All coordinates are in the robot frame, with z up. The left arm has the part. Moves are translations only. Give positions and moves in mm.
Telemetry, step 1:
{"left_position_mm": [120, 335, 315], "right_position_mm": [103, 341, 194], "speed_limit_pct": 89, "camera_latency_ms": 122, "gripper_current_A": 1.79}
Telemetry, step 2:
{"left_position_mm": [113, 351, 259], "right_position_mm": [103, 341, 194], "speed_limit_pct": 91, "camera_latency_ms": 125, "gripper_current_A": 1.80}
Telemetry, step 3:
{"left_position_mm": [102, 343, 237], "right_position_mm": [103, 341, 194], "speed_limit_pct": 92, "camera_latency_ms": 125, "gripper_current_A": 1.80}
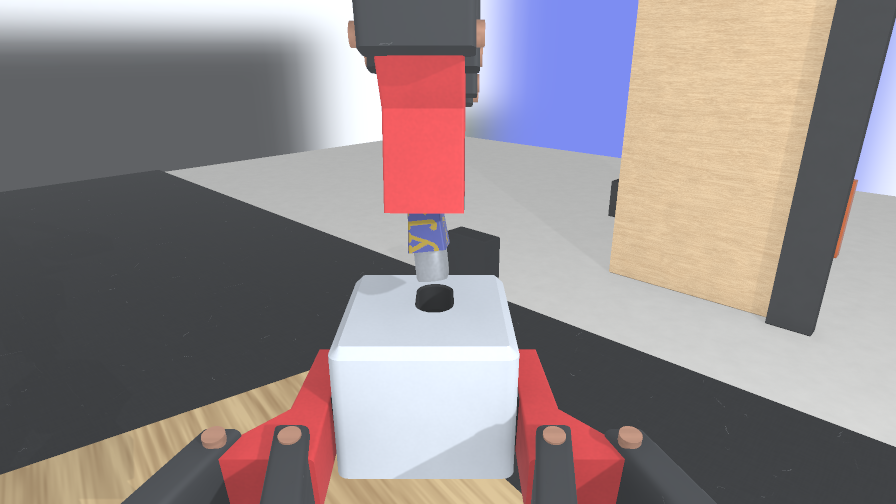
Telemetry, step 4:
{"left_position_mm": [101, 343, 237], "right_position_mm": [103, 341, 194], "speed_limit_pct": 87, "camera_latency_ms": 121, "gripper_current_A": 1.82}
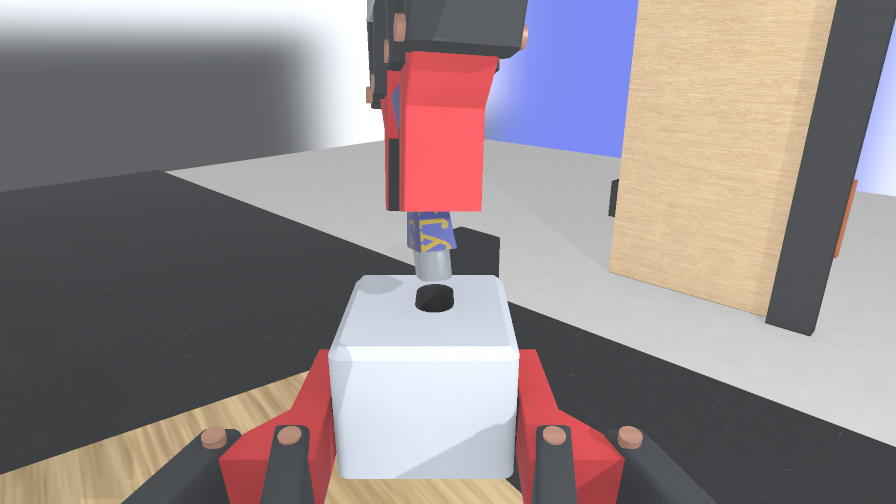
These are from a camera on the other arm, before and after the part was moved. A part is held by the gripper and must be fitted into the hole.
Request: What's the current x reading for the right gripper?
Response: 103 mm

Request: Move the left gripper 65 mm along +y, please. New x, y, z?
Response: [101, 408, 237]

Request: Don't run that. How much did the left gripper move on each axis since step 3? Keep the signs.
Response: [-1, 0, 0]

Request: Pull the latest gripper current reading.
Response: 1.82 A
